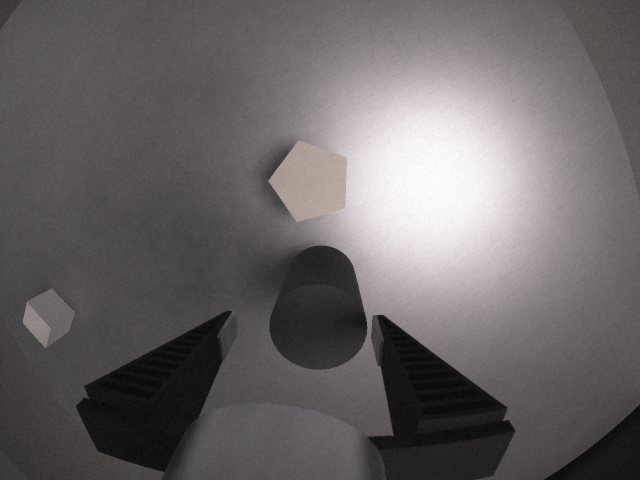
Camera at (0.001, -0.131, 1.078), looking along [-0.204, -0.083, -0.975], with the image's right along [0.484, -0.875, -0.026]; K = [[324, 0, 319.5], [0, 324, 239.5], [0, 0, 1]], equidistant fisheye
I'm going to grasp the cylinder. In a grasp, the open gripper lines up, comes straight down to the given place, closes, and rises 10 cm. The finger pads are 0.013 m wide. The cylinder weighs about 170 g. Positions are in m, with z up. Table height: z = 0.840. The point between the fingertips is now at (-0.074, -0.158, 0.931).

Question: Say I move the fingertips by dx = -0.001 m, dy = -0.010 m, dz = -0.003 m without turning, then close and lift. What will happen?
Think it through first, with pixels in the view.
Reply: Open fingertips: (255, 329) and (386, 332)
Their height above the table: 0.087 m
Way in: clear.
Between the pads: nothing. They close 0.003 m short of it.
Answer: The fingers miss it, and close on air.

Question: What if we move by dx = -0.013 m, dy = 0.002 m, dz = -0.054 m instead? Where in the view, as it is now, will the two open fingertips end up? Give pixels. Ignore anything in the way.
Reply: (247, 301) and (349, 303)

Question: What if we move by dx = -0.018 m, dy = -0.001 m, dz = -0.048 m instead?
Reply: (246, 312) and (349, 315)
